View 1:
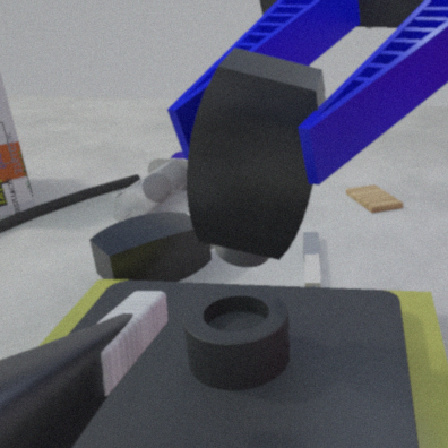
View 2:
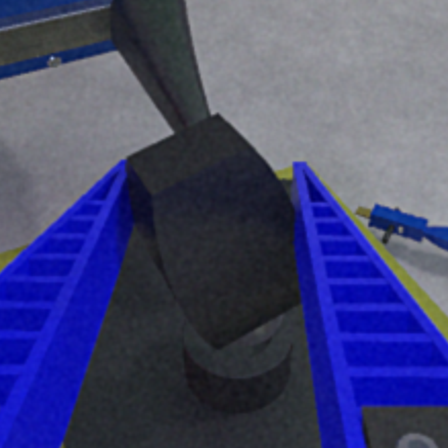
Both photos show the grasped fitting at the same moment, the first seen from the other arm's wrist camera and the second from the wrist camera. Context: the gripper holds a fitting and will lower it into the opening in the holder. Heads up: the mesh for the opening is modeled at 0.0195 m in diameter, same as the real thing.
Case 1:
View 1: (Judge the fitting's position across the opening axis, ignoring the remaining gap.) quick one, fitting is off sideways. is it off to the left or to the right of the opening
to the right

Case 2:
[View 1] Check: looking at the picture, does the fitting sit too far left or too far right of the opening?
Too far right

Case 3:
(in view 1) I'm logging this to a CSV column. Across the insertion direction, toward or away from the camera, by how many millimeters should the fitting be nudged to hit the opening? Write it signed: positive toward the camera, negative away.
9.4

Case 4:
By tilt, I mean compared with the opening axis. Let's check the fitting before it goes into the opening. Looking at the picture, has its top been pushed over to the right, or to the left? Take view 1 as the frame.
Right

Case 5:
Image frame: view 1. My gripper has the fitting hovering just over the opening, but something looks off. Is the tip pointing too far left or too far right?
Too far left.

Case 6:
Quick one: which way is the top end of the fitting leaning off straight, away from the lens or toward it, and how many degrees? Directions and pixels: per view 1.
Toward the lens, 11°

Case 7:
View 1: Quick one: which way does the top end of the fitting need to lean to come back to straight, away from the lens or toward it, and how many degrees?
Away from the lens, 11°

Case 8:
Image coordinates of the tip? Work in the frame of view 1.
(242, 250)

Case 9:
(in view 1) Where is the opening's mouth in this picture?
(236, 312)

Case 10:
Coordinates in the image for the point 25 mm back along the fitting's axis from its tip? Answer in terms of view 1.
(255, 176)

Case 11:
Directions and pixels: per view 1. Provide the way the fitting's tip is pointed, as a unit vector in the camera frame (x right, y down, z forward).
[-0.21, 0.78, 0.59]

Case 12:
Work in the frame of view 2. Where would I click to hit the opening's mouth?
(237, 330)

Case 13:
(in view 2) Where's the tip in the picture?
(250, 320)

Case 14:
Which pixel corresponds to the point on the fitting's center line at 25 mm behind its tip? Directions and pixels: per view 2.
(224, 250)

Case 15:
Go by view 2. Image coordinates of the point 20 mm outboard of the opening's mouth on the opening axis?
(237, 280)

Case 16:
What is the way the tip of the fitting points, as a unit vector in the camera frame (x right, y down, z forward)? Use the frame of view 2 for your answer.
[0.24, 0.77, 0.59]

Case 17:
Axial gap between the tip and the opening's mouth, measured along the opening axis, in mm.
15.5 mm

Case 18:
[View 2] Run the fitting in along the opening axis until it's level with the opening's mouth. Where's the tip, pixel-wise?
(250, 358)

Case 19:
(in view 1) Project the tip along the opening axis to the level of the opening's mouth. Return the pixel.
(246, 295)

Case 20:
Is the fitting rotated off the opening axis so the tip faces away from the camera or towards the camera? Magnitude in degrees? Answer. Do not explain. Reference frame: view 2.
1° towards

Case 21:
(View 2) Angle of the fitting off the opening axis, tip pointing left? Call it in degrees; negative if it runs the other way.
-15

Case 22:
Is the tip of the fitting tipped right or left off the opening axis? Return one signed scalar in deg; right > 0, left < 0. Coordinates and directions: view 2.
+15
